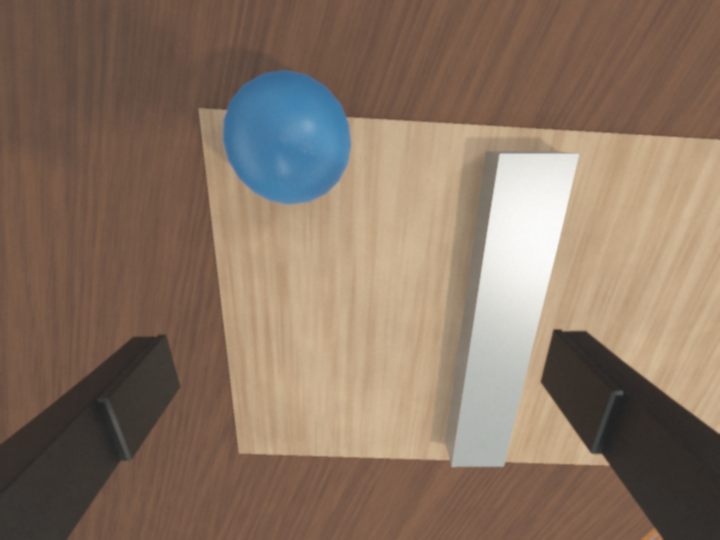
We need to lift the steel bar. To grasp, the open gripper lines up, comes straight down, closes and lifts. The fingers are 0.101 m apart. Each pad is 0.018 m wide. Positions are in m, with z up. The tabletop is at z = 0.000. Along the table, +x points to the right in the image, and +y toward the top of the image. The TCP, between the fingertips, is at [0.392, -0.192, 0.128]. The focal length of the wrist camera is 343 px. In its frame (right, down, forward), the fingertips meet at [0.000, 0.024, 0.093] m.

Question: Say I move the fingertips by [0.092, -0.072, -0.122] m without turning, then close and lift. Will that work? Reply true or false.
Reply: true

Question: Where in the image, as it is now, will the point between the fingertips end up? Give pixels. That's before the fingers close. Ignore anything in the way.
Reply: [493, 331]

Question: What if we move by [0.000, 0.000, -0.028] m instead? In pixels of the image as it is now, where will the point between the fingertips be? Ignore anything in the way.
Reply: [359, 307]

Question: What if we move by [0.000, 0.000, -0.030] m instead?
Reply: [359, 304]

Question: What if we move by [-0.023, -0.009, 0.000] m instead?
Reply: [278, 385]

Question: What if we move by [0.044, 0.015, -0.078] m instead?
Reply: [452, 225]
